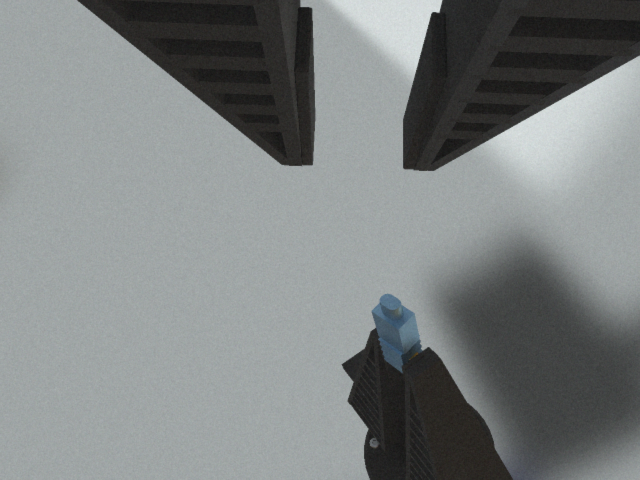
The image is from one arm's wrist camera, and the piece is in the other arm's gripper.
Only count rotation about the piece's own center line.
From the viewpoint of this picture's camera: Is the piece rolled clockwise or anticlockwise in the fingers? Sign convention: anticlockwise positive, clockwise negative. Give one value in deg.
+11.3

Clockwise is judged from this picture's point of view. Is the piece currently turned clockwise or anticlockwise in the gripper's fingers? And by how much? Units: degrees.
anticlockwise, 11.3°

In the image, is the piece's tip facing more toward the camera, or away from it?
toward

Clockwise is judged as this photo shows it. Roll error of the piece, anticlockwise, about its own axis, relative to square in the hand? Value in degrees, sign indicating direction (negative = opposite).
+11.3
